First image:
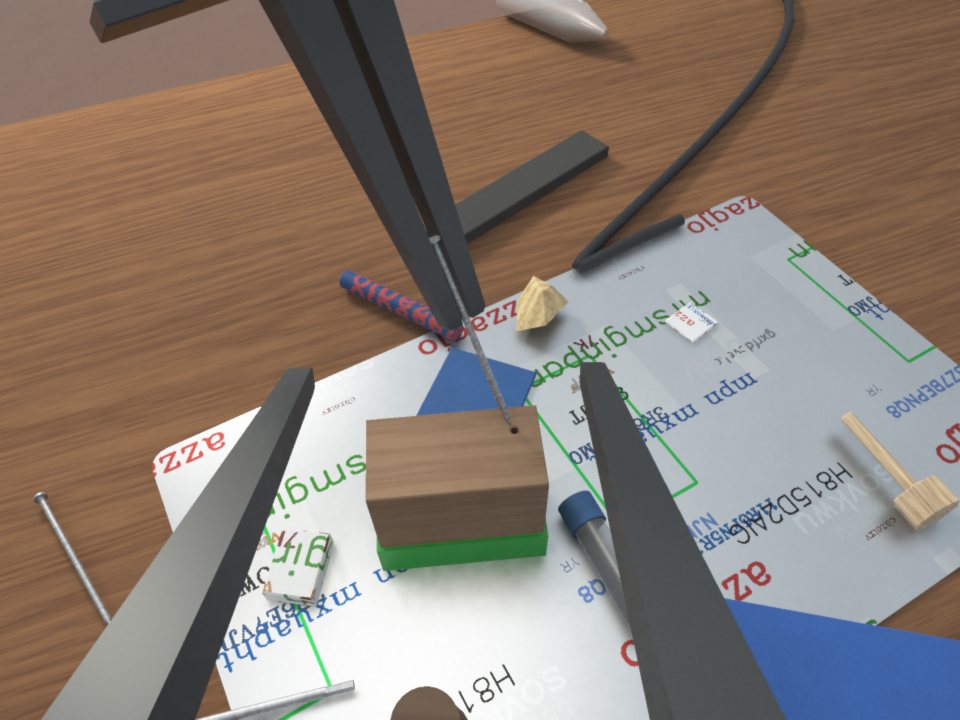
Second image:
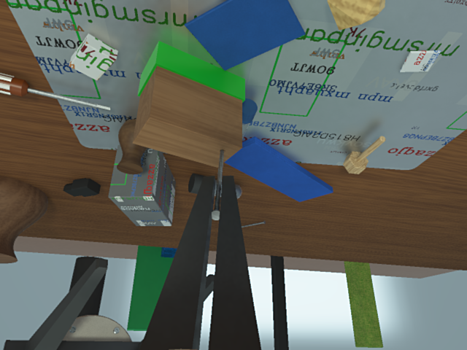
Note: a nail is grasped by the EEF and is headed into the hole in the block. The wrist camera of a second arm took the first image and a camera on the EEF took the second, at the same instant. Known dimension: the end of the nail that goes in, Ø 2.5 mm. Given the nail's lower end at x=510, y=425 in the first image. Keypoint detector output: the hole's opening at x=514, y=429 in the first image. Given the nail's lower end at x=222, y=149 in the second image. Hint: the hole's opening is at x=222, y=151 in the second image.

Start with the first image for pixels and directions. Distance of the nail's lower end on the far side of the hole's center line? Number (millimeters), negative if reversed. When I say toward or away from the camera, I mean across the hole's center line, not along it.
+2
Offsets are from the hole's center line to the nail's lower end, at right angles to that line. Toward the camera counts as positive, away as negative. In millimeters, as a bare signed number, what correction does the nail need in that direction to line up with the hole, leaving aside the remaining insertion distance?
2
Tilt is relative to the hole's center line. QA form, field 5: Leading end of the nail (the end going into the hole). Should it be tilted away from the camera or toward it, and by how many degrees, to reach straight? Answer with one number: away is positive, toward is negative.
28°
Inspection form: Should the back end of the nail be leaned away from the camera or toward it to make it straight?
The back end should be leaned 28° toward the camera.
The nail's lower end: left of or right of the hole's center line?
left
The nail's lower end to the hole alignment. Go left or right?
right
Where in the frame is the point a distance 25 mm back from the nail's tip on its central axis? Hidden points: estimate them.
x=485, y=365
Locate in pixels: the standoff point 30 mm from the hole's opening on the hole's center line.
x=515, y=380
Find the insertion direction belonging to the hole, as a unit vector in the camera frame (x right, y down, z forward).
[0.03, 0.61, 0.80]
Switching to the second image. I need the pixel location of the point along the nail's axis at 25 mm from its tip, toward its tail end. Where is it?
x=220, y=167
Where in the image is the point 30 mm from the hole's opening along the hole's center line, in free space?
x=221, y=193
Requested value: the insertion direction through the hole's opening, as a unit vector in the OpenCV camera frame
[0.01, -0.90, 0.45]
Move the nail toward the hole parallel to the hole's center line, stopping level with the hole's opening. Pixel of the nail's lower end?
x=222, y=149
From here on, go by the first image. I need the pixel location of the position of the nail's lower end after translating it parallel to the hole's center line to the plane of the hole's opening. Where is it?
x=510, y=425
